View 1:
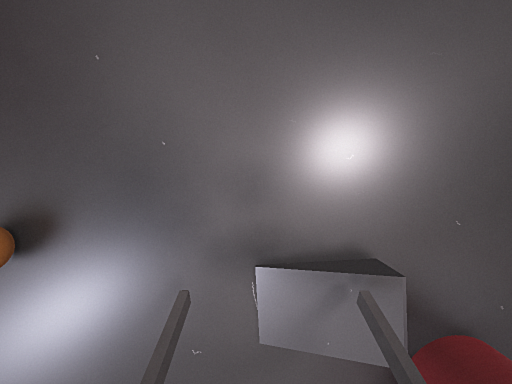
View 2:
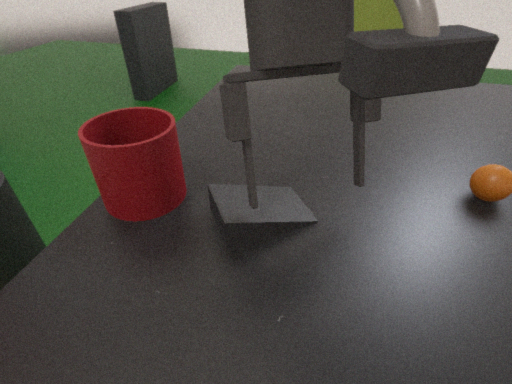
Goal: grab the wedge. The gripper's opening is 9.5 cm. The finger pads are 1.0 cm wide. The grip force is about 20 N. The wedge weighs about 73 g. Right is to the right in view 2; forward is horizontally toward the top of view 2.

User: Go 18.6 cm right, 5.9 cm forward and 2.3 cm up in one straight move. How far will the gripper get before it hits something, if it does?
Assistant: All the way
